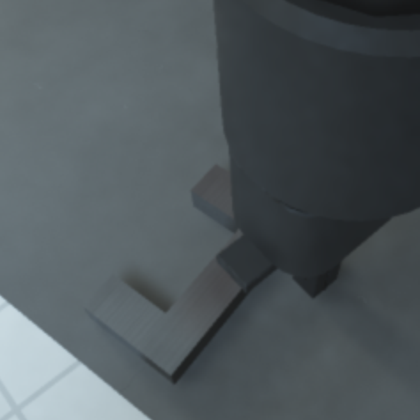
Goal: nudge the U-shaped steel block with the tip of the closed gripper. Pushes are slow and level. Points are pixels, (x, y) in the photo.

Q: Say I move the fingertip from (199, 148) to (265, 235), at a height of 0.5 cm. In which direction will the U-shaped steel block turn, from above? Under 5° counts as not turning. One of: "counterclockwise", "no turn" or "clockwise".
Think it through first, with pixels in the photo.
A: In the photo, it goes mostly down.
The center of mass is at (205, 273).
The push's line passes right of the center of mass.
Pushing down, right of the center of mass, turns it clockwise.
Answer: clockwise
